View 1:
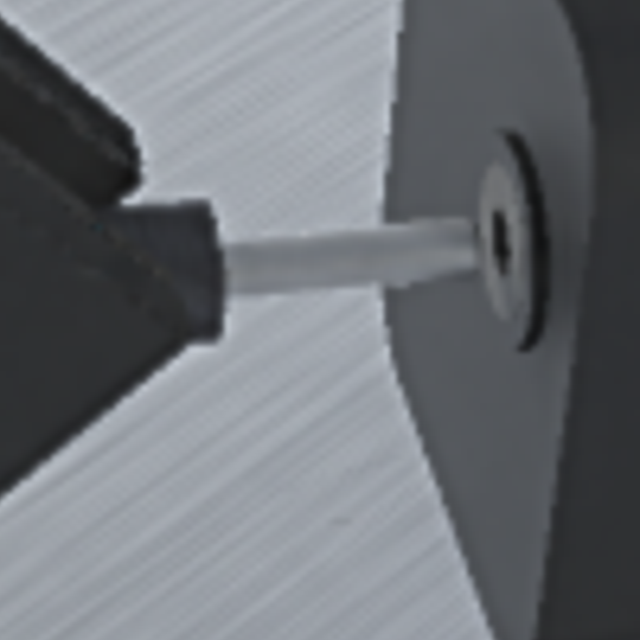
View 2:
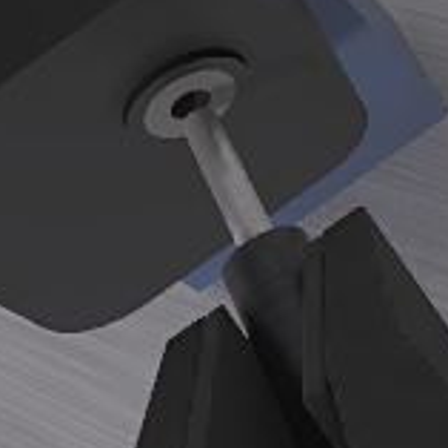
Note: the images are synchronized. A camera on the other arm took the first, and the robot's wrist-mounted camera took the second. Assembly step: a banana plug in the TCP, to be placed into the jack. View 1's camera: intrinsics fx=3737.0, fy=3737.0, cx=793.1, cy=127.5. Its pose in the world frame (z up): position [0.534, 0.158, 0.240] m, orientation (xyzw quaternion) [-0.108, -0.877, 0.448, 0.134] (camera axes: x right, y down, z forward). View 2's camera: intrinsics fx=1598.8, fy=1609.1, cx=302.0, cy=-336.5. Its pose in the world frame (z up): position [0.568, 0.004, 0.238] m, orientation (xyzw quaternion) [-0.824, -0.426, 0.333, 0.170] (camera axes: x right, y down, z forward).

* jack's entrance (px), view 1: (501,242)
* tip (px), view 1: (478,246)
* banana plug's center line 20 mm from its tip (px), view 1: (180,273)
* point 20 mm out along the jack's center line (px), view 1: (205,266)
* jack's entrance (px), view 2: (190,104)
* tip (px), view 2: (197,116)
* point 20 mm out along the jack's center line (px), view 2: (263,260)
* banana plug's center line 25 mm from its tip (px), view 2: (294,317)
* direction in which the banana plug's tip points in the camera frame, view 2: [-0.42, -0.59, 0.69]
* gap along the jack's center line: 1.7 mm
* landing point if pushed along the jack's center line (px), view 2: (191,104)
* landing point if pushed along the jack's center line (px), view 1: (502,244)

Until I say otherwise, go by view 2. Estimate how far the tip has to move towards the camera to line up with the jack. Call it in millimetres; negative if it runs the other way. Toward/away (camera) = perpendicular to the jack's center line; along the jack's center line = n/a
0.1
